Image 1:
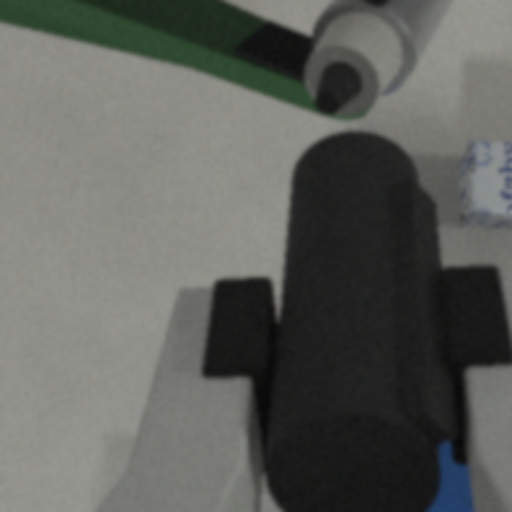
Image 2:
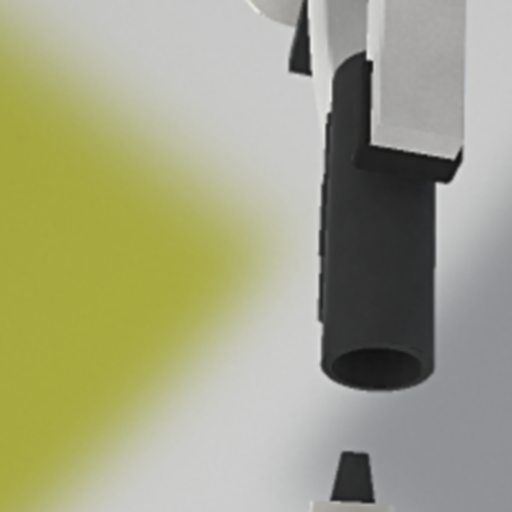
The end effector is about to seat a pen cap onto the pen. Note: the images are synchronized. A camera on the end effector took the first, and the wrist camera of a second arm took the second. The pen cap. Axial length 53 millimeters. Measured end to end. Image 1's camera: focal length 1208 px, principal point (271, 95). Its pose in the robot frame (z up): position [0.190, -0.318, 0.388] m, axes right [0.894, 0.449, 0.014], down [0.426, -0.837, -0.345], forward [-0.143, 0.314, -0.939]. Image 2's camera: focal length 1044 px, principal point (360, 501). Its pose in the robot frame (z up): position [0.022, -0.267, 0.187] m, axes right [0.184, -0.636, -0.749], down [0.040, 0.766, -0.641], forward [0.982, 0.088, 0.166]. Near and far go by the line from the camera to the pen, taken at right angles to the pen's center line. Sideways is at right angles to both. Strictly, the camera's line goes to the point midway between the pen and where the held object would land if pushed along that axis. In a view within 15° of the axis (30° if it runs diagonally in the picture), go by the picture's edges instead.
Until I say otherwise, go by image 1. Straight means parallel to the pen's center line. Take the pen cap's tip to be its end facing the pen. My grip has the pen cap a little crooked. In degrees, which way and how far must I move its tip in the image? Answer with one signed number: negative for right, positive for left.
-15.3°
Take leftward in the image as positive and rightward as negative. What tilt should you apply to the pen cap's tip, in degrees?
-15.3°
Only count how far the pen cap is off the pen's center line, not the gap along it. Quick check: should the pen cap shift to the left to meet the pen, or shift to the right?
It should shift to the left.
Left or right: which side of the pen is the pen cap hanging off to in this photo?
right
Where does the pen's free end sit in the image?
(326, 103)
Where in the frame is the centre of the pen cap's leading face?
(355, 184)
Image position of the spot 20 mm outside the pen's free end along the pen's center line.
(281, 171)
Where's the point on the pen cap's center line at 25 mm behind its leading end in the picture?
(354, 299)
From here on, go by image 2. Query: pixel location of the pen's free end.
(355, 452)
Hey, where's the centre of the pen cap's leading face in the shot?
(377, 368)
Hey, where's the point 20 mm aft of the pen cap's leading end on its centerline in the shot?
(380, 256)
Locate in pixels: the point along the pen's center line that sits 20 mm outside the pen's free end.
(362, 316)
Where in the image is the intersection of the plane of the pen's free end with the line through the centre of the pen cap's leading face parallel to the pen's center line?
(372, 458)
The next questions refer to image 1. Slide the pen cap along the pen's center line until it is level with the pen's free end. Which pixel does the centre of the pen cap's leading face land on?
(382, 135)
